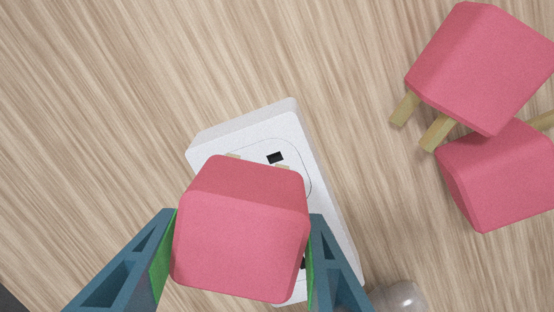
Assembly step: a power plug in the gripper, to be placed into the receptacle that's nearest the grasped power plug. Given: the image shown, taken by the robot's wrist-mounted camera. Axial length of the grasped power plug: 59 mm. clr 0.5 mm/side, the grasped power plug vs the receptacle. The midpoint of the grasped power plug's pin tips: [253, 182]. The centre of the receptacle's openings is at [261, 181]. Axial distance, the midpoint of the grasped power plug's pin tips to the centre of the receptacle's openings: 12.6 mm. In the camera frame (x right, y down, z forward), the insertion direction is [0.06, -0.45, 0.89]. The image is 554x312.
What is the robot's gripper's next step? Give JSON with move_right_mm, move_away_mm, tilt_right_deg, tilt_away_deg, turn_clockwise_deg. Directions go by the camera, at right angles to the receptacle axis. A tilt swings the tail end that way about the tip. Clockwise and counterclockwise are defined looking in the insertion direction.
{"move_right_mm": 3.8, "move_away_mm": 5.9, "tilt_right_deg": 0, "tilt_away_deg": 10, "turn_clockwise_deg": -35}
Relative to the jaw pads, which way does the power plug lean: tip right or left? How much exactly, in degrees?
0 degrees
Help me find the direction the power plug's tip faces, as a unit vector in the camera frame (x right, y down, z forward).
[0.03, -0.29, 0.96]
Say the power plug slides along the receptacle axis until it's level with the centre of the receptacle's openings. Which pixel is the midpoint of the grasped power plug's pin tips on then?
[256, 169]
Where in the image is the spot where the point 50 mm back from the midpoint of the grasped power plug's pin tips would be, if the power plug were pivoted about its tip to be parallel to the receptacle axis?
[236, 260]
